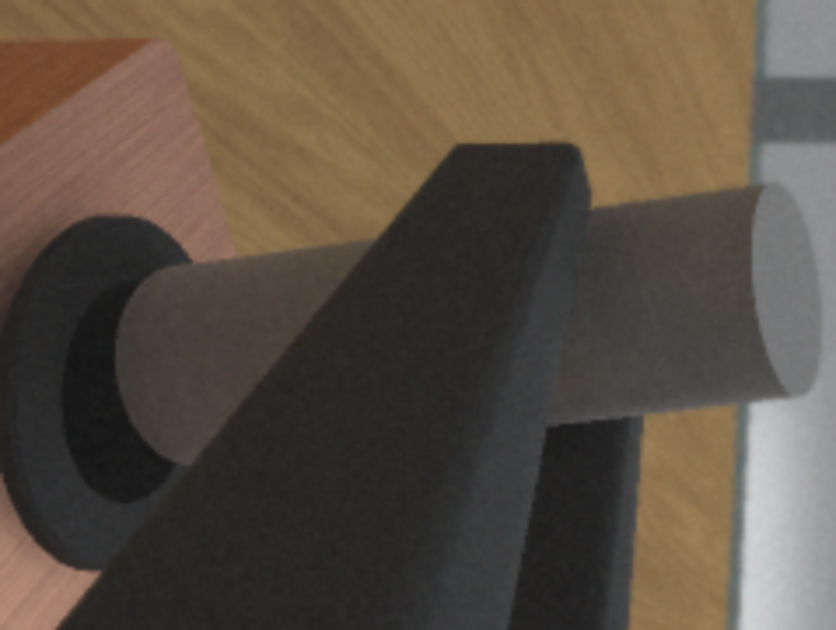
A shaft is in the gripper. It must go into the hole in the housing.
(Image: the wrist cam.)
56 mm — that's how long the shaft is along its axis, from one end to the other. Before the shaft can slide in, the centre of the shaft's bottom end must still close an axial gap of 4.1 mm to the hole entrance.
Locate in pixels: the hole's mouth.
[133, 391]
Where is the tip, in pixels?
[192, 364]
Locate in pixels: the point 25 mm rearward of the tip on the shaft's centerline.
[446, 332]
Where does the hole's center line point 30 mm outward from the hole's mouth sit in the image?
[471, 387]
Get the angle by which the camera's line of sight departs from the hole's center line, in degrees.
59.3°
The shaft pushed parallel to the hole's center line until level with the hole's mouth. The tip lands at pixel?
[147, 365]
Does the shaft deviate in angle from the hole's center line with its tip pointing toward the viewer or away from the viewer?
away
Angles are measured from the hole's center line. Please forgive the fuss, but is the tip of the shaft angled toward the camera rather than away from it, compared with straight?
No
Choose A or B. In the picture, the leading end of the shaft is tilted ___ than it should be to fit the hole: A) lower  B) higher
A
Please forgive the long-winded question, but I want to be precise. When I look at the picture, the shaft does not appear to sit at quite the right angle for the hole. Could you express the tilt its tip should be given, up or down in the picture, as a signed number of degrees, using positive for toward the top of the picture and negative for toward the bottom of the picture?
+5.8°
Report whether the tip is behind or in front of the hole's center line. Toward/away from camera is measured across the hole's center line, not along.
behind
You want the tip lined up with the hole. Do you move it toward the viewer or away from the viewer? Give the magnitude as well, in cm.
toward, 0.20 cm
